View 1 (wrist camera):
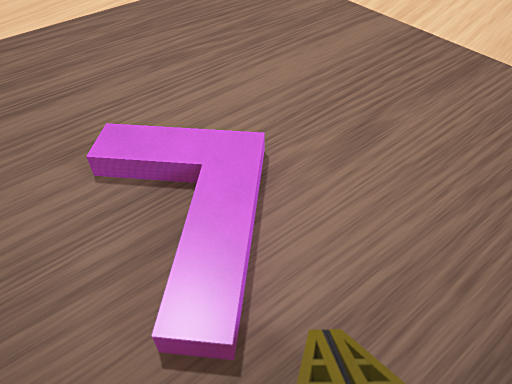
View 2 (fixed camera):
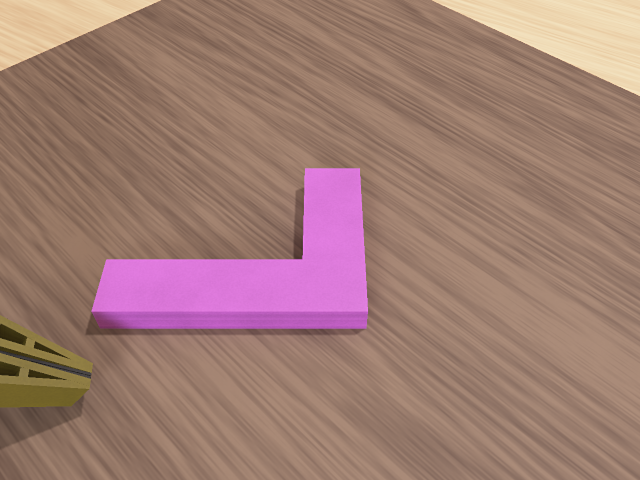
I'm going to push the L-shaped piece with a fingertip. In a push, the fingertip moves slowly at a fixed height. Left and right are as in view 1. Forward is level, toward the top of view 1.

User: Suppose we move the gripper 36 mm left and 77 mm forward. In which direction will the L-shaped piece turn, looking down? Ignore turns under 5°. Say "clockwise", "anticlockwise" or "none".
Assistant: none

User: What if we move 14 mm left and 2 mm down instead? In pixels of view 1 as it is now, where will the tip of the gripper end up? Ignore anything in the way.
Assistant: (281, 354)

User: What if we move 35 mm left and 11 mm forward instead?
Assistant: (222, 321)
